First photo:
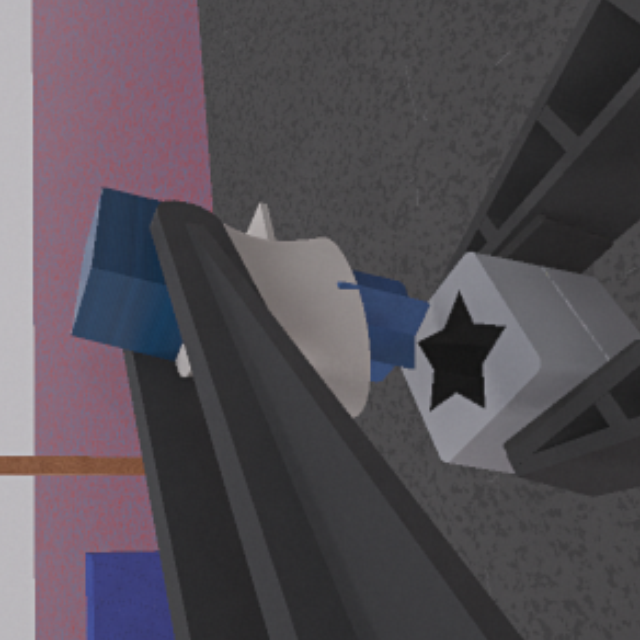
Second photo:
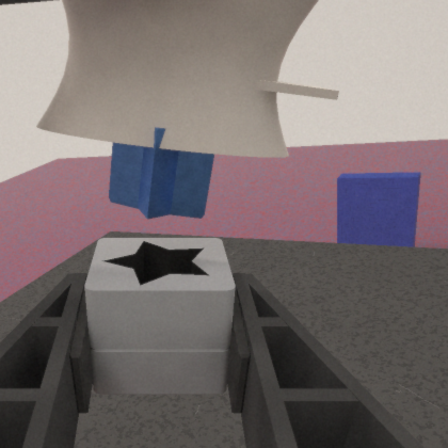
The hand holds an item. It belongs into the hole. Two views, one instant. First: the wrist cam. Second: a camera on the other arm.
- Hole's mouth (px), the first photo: (457, 355)
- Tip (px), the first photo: (401, 333)
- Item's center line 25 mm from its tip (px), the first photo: (257, 298)
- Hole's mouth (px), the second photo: (160, 261)
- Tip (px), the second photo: (158, 206)
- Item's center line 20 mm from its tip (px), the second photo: (173, 89)
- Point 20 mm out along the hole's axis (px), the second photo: (160, 160)
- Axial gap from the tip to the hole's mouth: 12.1 mm
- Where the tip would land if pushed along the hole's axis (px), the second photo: (158, 266)
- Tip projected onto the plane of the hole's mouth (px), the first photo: (466, 346)
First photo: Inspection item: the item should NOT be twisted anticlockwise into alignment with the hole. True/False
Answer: True
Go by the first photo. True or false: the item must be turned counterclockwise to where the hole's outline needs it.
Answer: False
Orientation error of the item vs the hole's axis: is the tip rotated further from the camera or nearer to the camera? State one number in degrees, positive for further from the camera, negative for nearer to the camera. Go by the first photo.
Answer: -6
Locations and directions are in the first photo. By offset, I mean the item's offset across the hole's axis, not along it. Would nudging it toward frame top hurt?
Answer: Yes
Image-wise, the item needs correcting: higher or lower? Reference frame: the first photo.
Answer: Lower
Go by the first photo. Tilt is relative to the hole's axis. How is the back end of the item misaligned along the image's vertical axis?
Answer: Tilted up
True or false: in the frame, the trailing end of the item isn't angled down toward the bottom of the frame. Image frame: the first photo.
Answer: True
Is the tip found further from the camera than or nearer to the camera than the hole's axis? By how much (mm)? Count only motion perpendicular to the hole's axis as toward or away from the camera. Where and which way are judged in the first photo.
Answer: Nearer, 1.9 mm
